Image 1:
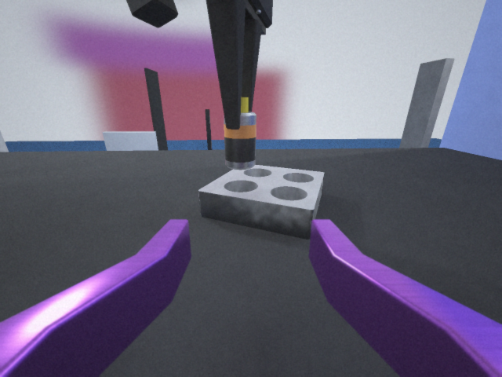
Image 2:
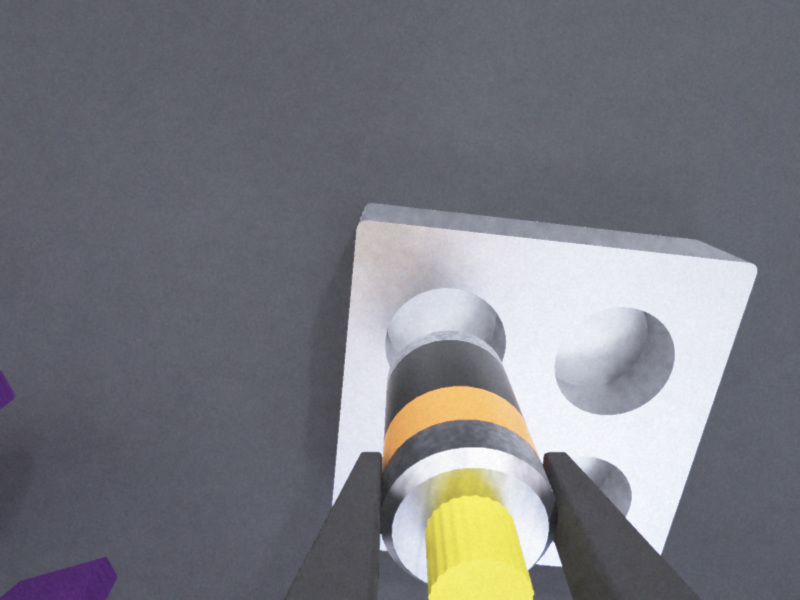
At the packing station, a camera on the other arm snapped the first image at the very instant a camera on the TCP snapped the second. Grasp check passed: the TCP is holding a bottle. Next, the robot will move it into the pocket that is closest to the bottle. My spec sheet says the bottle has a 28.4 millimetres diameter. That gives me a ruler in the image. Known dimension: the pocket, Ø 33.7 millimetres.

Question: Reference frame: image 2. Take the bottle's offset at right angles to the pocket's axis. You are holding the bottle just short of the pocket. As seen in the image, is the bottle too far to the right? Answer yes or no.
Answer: No
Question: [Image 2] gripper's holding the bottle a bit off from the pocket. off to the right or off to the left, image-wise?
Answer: to the left
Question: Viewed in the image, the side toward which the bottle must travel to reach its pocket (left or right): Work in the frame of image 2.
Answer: Right
